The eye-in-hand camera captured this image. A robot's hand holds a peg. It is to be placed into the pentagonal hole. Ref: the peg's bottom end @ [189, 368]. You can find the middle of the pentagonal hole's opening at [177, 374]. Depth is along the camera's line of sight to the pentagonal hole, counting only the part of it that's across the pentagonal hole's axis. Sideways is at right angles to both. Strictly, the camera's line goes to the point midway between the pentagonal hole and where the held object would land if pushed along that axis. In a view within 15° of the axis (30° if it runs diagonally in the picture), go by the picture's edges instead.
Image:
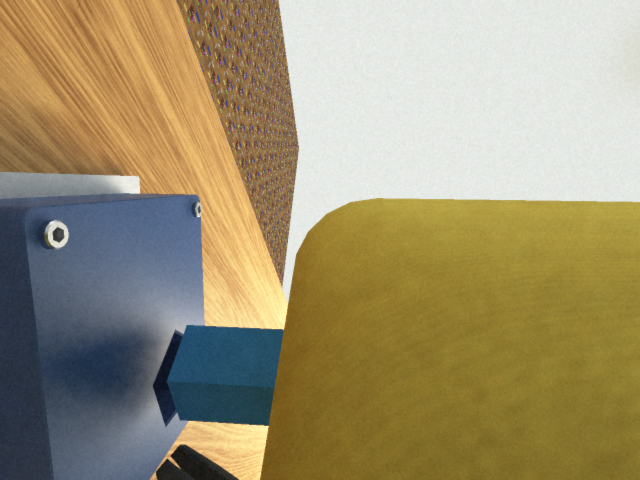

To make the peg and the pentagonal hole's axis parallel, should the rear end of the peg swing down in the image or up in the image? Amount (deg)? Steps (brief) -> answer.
Leading end at [189, 368]
20 mm back along its center line: [251, 371]
If it were straight, that would be at [251, 371]
The difference has a component of 0.0 px down in the image
At about 3.41 px/mm, that's 0.0 / 3.41 = 0.0 mm
Its rear end leans asin(0.0 / 20) = 0° that way
Answer: 0 degrees
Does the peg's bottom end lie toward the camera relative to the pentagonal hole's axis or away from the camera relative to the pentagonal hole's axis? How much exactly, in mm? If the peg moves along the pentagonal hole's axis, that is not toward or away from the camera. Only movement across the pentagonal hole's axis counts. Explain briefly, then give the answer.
Leading end at [189, 368], pentagonal hole at [177, 374]
Gap along the axis ≈ 7.8 mm
Pushed straight in, it lands at [166, 366]
Its miss has a component of 12.8 px toward the camera
Scale that way ≈ 1.34 px/mm
Offset = 12.8 / 1.34 = 9.6 mm
Answer: Toward, 9.6 mm
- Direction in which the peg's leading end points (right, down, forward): [-1.00, -0.03, 0.07]
